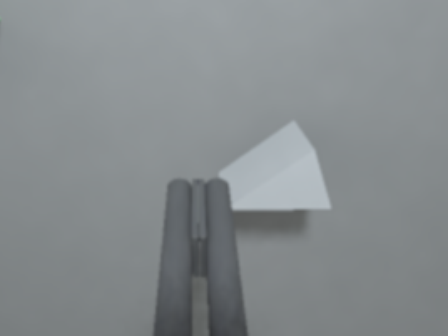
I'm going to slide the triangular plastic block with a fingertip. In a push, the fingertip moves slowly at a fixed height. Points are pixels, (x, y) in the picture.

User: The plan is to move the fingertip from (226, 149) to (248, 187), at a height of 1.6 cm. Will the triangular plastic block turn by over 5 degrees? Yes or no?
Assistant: Yes

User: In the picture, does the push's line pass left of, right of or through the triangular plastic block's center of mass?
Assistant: Left of it

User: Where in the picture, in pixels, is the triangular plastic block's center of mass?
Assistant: (280, 171)

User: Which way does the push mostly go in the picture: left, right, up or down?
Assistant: down
